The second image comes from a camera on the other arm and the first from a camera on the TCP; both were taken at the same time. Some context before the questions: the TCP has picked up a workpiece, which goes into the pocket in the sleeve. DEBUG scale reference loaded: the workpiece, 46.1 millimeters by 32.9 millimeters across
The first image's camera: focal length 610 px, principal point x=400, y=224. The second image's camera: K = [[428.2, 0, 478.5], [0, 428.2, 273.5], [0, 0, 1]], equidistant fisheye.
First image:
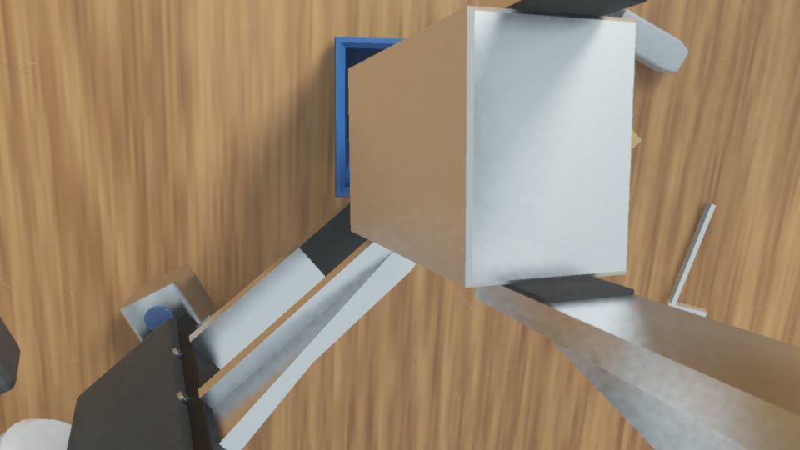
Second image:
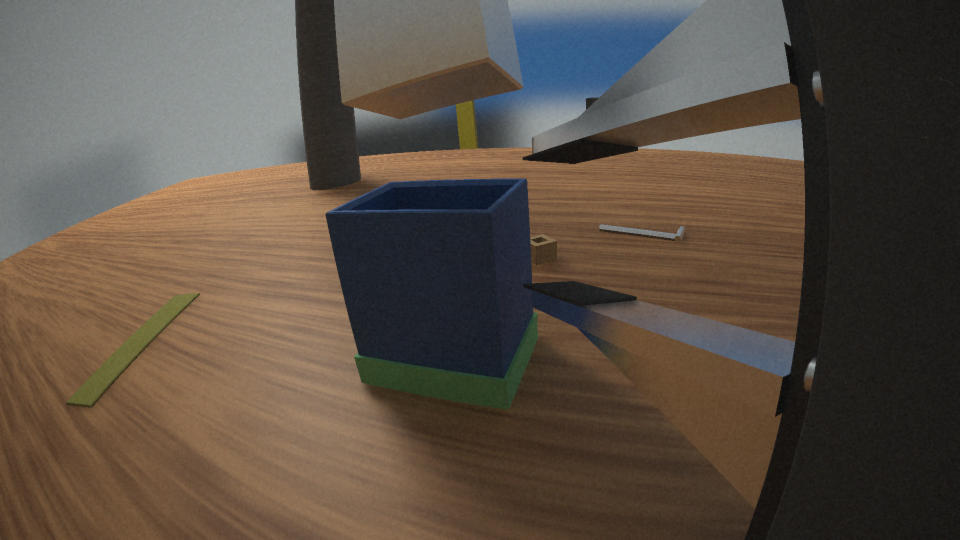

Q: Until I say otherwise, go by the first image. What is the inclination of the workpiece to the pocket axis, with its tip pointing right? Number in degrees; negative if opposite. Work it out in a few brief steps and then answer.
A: Tip at x=402, y=150
50 mm back along its center line: x=476, y=150
If it were straight, that would be at x=421, y=184
The difference has a component of 55.9 px right
At about 4.52 px/mm, that's 55.9 / 4.52 = 12.4 mm
Its tail end leans asin(12.4 / 50) = 14° that way, so its tip points left
So: -14
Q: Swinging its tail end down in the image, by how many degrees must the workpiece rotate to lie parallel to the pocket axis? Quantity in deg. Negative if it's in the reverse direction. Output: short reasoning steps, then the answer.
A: Tip at x=402, y=150
50 mm back along its center line: x=476, y=150
If it were straight, that would be at x=421, y=184
The difference has a component of 31.5 px up in the image
At about 4.51 px/mm, that's 31.5 / 4.51 = 7.0 mm
Its tail end leans asin(7.0 / 50) = 8° that way, so its tip points down in the image
So: 8
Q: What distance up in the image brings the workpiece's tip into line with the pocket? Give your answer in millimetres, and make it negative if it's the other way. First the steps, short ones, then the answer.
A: Tip at x=402, y=150, pocket at x=394, y=120
Gap along the axis ≈ 31.0 mm
Pushed straight in, it lands at x=395, y=137
Its miss has a component of 17.2 px down in the image
Scale that way ≈ 2.92 px/mm
Offset = 17.2 / 2.92 = 5.9 mm
So: 5.9
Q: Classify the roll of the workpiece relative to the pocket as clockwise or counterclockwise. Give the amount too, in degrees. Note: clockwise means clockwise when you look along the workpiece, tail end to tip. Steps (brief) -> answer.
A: Across its tip, its midline runs from x=402, y=74 to x=402, y=224
Matched to the pocket, that would run from x=402, y=74 to x=402, y=224
So it's rolled about 0°
So: 0°
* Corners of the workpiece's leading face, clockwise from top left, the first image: x=350, y=72, x=451, y=76, x=450, y=222, x=352, y=227
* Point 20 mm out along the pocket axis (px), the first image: x=399, y=126
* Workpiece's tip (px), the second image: x=436, y=94
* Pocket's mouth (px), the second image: x=429, y=193
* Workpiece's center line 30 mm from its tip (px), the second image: x=424, y=9
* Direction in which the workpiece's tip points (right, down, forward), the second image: [0.14, 0.98, 0.13]
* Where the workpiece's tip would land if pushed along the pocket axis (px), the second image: x=447, y=192
